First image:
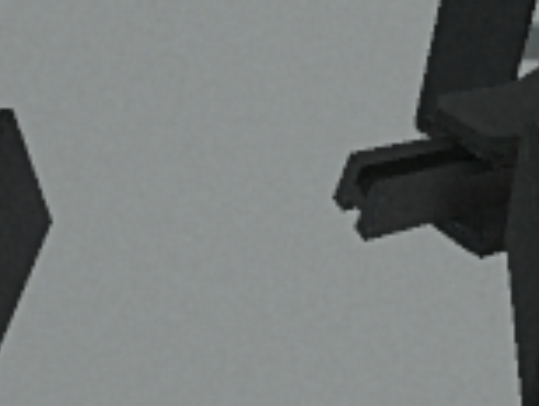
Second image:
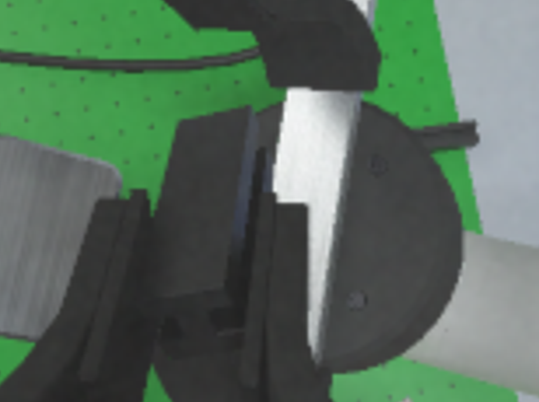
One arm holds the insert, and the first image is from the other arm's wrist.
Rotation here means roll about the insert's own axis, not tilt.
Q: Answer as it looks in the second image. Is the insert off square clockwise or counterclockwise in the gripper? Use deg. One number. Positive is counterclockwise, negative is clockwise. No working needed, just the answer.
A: 17

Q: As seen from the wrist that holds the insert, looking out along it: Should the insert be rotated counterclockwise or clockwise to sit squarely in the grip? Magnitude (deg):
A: Clockwise, 17°

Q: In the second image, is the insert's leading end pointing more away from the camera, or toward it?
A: Away

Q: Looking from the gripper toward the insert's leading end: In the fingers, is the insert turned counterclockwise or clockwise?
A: Counterclockwise
